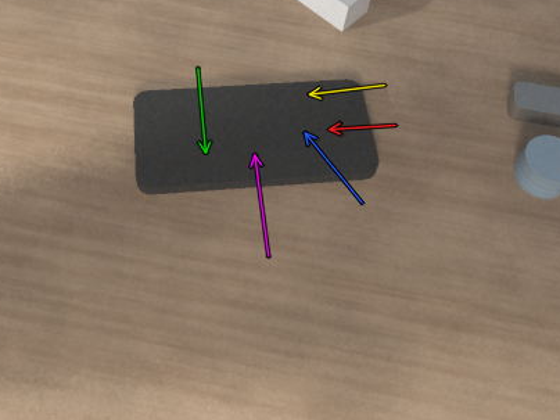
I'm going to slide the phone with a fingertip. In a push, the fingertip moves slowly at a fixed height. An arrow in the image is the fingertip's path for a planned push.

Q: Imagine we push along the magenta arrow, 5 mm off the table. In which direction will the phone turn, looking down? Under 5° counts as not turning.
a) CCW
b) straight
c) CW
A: b
